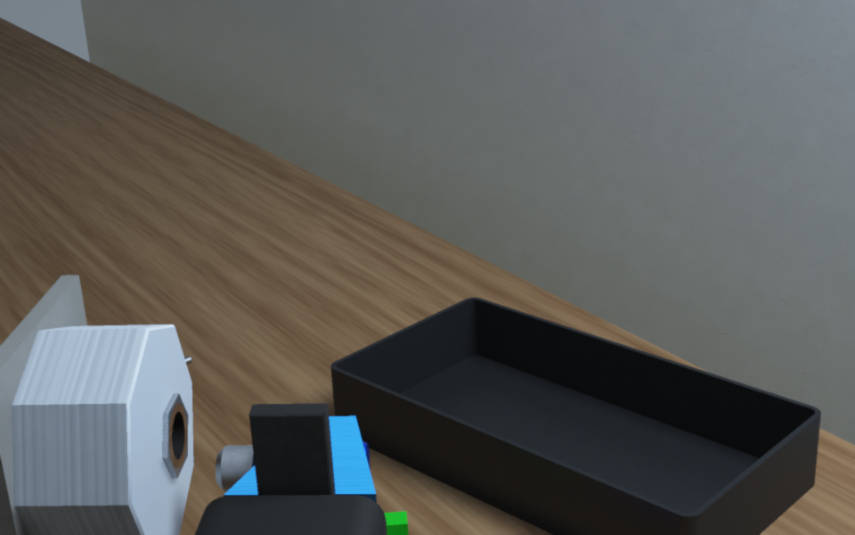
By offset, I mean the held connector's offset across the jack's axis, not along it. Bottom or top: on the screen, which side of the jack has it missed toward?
bottom
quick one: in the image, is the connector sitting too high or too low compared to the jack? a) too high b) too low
b
